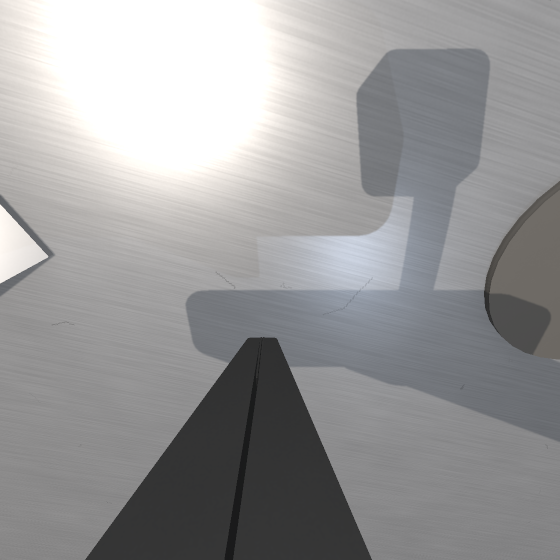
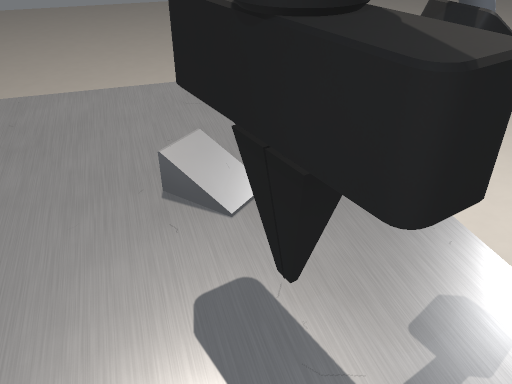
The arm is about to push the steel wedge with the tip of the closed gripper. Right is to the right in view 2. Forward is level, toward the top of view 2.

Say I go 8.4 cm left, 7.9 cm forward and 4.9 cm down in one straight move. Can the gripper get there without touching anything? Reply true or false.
false
